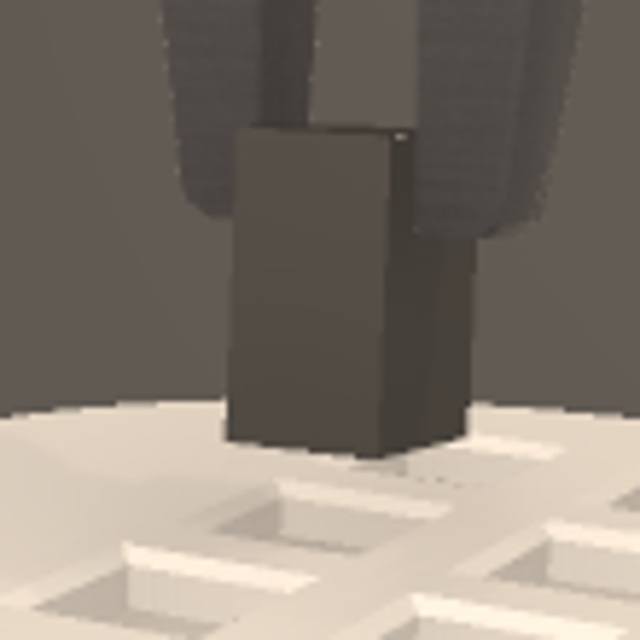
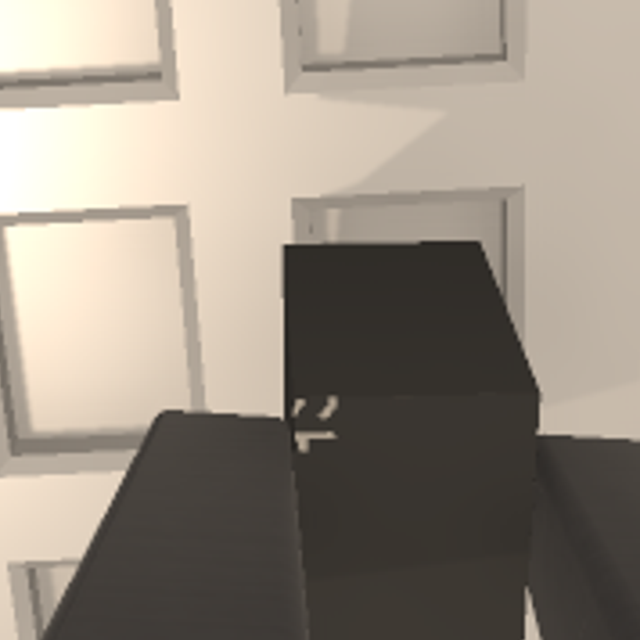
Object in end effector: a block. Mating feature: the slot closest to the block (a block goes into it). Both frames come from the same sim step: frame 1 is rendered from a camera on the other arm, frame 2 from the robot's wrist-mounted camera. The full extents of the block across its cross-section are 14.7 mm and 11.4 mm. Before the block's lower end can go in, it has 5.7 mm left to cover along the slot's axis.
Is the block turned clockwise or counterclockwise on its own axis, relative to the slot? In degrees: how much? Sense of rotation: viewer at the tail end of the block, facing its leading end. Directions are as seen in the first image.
Clockwise, 3°
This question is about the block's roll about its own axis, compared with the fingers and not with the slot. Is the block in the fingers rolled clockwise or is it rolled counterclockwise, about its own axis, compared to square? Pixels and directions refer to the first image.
Counterclockwise
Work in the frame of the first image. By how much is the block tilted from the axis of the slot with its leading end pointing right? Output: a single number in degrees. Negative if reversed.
0
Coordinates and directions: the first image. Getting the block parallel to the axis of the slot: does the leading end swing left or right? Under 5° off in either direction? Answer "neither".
neither
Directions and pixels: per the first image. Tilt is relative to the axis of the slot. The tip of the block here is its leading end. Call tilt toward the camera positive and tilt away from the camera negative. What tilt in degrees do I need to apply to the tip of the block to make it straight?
-4°
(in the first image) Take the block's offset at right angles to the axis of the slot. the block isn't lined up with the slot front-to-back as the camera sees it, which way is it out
forward, toward the camera
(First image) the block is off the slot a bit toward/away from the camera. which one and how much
toward, 1 mm
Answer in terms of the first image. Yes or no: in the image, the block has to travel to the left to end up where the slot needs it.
Yes
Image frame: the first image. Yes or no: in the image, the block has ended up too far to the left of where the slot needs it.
No
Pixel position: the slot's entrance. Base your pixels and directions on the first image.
(315, 515)
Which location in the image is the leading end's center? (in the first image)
(348, 439)
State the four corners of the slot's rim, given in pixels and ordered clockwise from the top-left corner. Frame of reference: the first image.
(186, 524), (282, 482), (438, 506), (350, 551)
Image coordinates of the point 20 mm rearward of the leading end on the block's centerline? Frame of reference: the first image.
(360, 150)
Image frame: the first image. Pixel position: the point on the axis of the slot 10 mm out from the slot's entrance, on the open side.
(321, 373)
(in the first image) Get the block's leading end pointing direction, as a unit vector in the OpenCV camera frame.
[-0.04, 1.00, 0.05]
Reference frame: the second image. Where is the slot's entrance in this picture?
(411, 329)
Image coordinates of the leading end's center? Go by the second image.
(379, 359)
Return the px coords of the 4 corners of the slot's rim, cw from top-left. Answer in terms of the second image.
(308, 214), (508, 203), (508, 437), (321, 446)
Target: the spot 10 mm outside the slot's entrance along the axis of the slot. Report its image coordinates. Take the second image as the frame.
(422, 384)
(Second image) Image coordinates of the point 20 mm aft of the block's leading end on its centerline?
(410, 520)
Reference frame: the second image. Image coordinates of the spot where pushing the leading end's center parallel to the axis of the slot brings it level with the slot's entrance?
(375, 329)
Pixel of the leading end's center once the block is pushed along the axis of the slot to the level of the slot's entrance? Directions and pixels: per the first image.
(344, 520)
